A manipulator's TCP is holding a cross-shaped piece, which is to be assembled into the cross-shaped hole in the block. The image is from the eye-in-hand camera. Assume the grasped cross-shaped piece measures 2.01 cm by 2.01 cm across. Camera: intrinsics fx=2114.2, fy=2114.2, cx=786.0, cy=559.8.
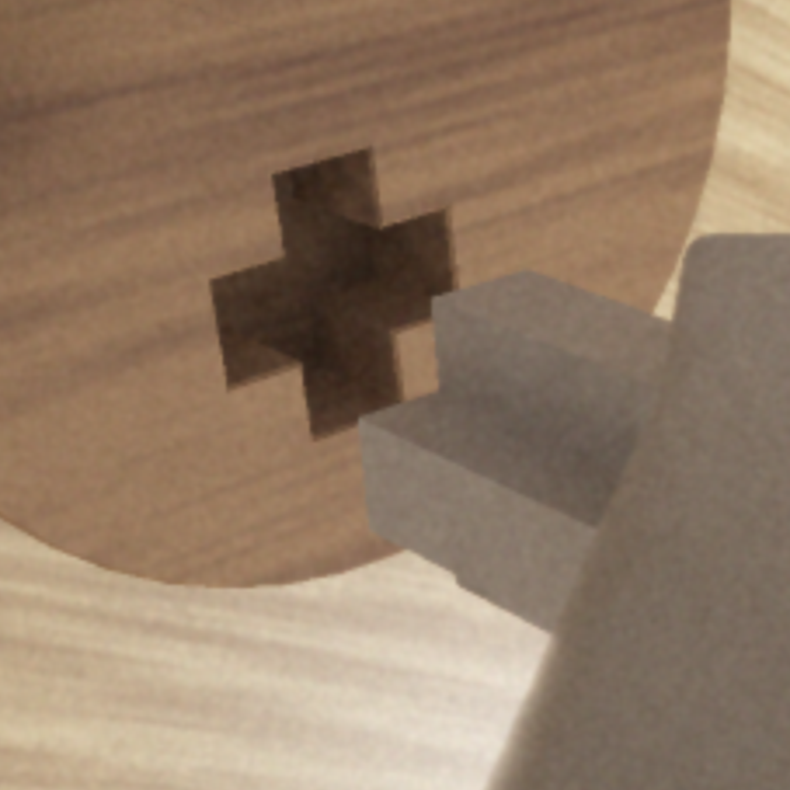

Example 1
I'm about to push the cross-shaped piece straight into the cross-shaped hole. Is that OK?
Not yet. Move the cross-shaped piece 4.5 mm toward the top of the picture and 3.6 mm to the far side. Then slide it straight in.
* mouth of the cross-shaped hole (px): (341, 295)
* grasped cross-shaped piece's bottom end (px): (490, 429)
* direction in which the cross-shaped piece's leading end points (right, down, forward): [-0.71, -0.31, 0.63]
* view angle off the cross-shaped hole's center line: 37°
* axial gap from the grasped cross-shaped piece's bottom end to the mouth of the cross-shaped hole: 25.2 mm
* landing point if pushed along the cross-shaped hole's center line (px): (280, 335)
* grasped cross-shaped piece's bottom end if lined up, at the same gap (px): (554, 383)
